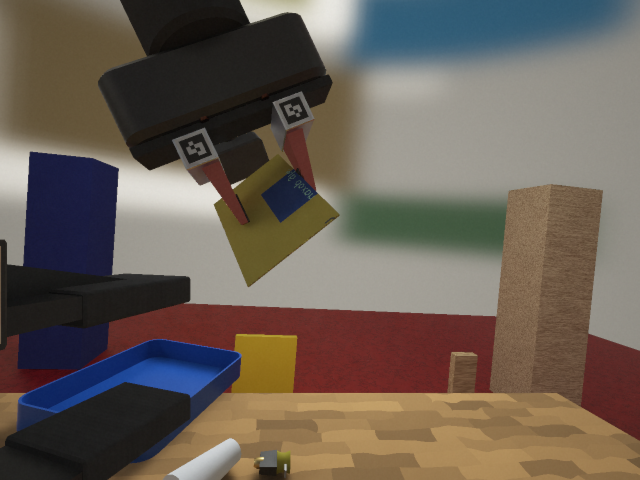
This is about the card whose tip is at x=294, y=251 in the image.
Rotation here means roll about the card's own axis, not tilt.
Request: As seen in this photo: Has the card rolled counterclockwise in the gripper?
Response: yes

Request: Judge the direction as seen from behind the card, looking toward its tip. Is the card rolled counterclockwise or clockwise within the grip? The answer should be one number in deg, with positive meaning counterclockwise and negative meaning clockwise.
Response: -16

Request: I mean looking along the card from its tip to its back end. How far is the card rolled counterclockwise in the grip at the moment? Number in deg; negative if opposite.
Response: 16
